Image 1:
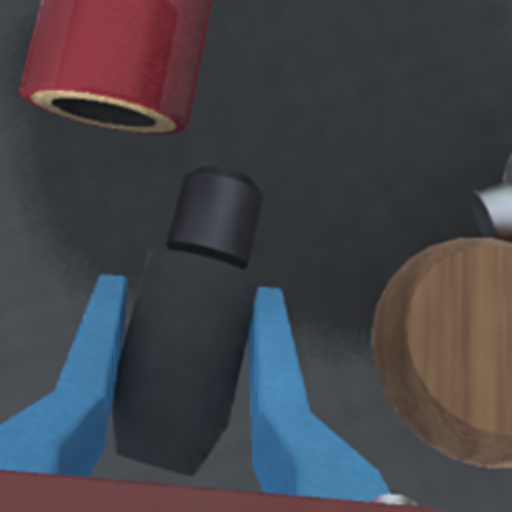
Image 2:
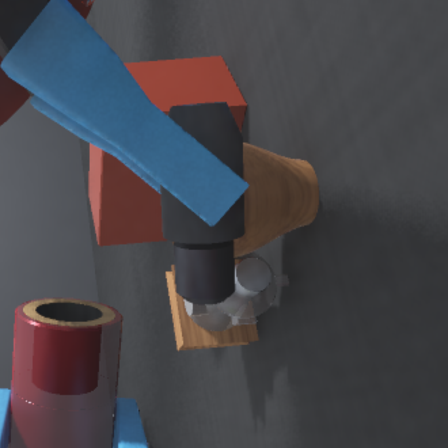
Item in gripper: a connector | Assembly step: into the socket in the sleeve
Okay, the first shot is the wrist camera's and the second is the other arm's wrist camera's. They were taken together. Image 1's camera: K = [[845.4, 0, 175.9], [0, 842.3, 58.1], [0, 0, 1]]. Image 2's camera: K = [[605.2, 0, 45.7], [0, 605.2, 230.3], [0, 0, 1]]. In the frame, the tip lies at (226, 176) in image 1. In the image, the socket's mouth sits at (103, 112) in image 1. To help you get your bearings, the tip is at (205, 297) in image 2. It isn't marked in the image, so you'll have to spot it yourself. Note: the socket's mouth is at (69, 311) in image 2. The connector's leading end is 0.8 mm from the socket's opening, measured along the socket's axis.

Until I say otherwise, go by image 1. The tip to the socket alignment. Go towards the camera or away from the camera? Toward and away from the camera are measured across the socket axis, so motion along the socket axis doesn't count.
Towards

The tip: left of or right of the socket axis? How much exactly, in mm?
Right, 17.6 mm

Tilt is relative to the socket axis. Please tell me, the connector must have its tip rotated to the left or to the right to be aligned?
To the left.

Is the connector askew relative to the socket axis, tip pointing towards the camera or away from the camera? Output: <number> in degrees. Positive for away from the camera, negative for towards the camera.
+7.7

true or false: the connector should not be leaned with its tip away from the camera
true
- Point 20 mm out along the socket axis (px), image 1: (67, 281)
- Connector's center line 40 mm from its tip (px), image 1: (155, 461)
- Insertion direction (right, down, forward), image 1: [0.18, -0.94, 0.27]
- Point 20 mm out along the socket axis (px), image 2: (75, 207)
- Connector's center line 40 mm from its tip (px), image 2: (198, 106)
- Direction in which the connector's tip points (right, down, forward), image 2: [0.09, 0.97, 0.21]
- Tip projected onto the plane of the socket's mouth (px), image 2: (205, 301)
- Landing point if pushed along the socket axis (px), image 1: (227, 171)

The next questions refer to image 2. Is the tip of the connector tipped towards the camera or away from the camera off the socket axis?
Away

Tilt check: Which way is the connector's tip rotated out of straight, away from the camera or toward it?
The tip is rotated 4.7° away from the camera.
